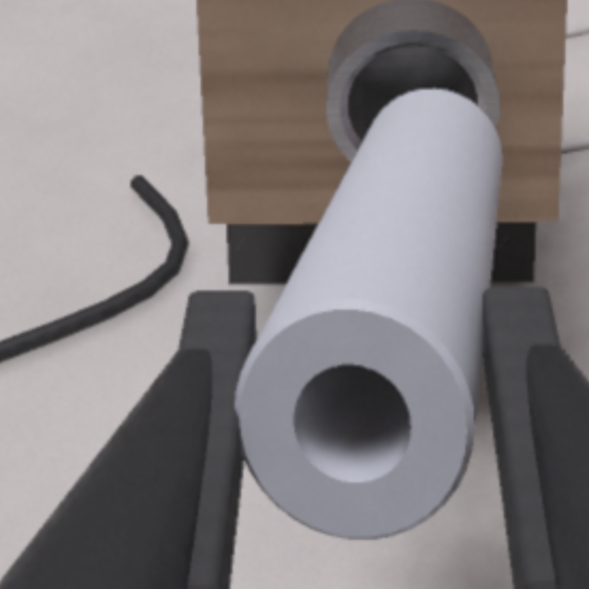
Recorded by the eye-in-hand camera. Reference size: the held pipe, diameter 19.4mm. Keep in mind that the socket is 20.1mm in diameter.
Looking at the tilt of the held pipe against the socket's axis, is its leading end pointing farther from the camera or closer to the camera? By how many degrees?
17 degrees farther
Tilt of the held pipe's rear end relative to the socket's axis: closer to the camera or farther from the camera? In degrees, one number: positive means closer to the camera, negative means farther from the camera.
17
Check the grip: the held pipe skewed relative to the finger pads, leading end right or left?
Right
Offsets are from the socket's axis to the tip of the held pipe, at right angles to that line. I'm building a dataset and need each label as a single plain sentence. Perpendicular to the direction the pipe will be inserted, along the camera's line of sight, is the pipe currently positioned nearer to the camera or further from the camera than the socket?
It is positioned nearer to the camera.
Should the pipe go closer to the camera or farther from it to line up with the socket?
Farther
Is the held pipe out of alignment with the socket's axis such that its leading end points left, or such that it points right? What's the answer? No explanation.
Right
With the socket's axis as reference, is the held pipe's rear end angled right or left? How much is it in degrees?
6 degrees left
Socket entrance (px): [413, 109]
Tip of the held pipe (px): [433, 157]
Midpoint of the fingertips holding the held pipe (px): [369, 319]
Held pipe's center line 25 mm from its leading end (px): [416, 212]
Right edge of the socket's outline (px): [478, 103]
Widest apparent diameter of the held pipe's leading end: 139 px
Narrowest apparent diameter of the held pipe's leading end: 134 px
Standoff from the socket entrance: 15.2 mm
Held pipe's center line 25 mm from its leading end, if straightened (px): [443, 268]
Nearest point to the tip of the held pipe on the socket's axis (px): [416, 163]
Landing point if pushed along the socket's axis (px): [428, 103]
